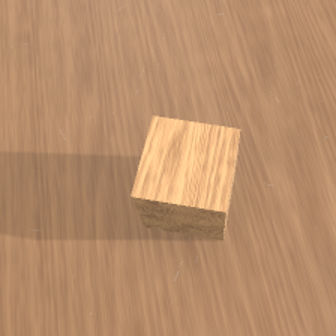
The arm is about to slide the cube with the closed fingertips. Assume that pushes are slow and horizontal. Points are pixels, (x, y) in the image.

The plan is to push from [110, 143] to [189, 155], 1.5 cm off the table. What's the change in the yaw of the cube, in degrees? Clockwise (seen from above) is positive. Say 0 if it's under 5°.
51

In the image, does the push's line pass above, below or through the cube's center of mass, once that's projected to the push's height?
Above it

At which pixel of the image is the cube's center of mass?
[189, 180]

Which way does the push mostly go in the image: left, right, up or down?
right
